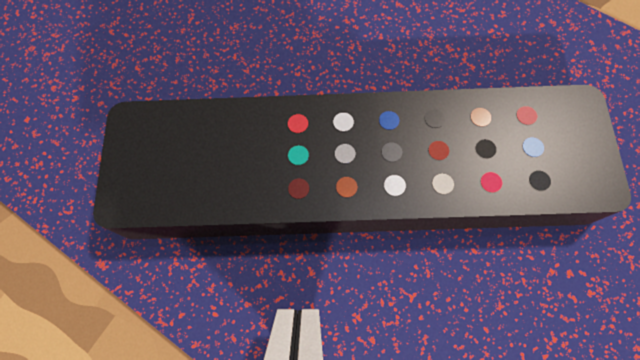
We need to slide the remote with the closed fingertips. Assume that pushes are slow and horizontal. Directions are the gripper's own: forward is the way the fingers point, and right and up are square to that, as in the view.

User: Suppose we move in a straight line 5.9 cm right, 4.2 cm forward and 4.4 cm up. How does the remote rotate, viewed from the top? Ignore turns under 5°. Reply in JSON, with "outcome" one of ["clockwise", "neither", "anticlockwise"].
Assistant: {"outcome": "anticlockwise"}

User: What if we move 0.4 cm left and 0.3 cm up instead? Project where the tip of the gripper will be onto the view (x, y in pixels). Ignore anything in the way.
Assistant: [285, 331]

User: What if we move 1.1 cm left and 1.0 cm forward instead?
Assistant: [267, 317]
